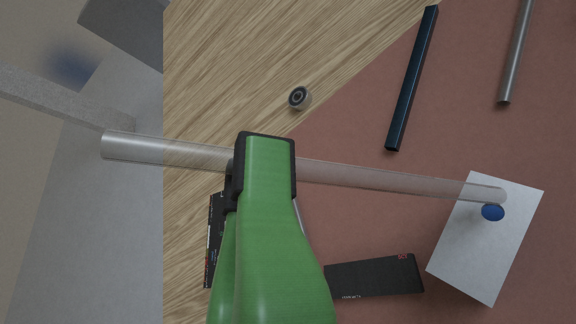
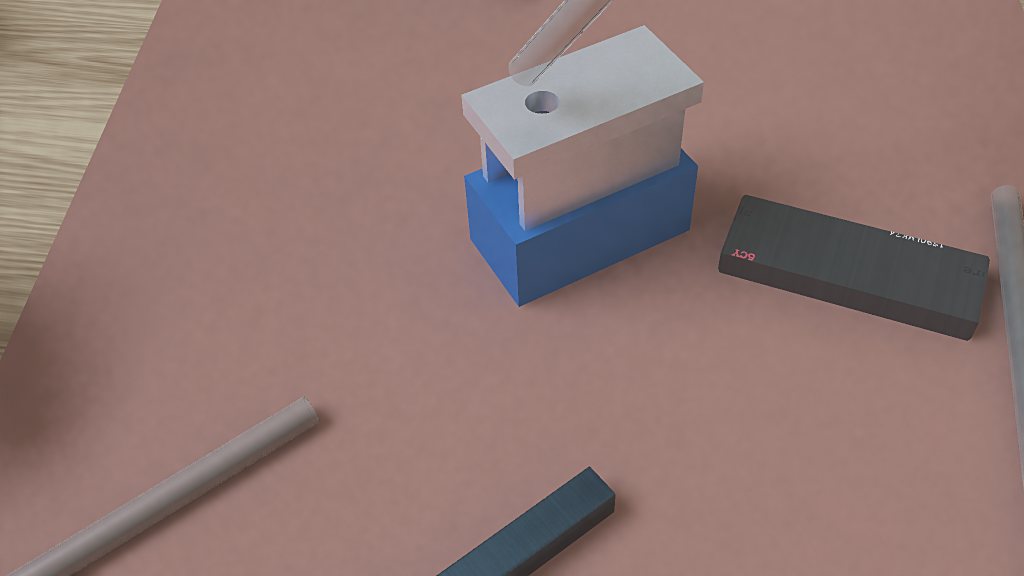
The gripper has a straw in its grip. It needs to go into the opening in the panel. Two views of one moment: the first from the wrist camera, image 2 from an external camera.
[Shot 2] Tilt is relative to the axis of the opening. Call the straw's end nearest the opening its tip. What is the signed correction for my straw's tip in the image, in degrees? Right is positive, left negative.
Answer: 29°
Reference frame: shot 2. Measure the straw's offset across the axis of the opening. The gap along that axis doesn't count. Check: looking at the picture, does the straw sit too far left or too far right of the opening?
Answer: Too far left
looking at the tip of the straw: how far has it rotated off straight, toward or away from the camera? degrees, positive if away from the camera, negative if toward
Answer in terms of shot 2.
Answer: +17°
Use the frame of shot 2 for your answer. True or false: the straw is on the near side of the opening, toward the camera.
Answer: True
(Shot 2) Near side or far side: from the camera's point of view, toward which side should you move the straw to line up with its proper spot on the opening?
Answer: Far side
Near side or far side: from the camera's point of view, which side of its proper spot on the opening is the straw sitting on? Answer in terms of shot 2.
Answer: Near side
